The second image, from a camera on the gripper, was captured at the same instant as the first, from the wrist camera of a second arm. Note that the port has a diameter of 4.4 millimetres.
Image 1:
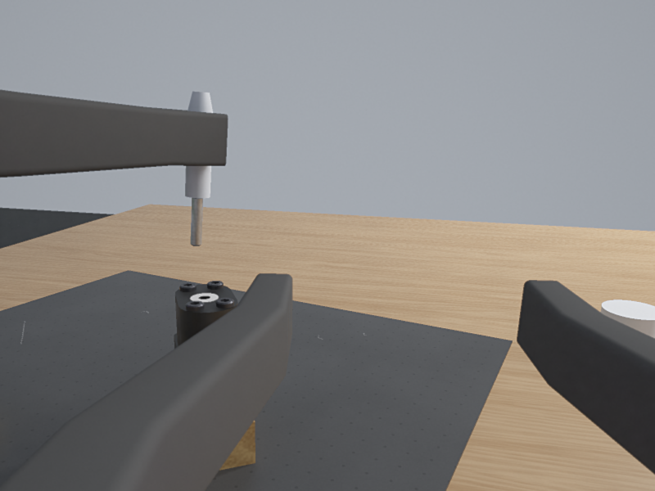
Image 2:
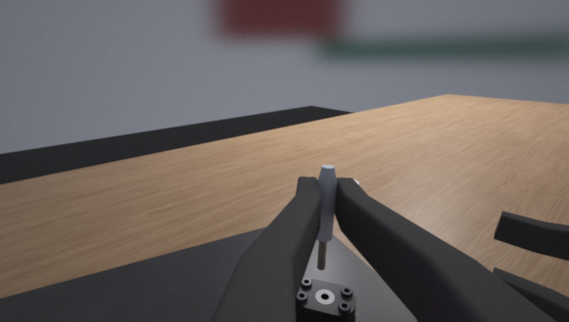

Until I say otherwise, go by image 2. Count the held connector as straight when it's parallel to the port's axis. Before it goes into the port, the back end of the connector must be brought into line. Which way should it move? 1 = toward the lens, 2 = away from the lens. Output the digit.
1
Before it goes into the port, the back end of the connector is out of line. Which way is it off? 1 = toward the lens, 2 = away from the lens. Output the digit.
2
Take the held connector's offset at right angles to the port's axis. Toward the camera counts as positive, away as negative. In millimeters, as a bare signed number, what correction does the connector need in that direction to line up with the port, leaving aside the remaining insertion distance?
-1.6
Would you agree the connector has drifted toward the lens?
Yes
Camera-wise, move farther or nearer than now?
Farther
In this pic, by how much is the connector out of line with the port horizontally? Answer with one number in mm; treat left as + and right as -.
+2.7 mm
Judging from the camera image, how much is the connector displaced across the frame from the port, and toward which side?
2.7 mm toward the left
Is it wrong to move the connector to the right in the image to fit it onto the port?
No
